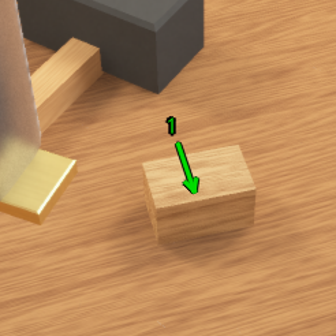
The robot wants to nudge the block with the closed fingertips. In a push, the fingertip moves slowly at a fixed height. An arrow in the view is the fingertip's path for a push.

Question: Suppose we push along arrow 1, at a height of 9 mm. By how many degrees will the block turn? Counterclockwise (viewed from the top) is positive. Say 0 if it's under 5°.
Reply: 0

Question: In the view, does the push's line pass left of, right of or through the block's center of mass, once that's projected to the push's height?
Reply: Through it

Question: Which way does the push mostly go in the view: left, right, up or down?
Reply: down
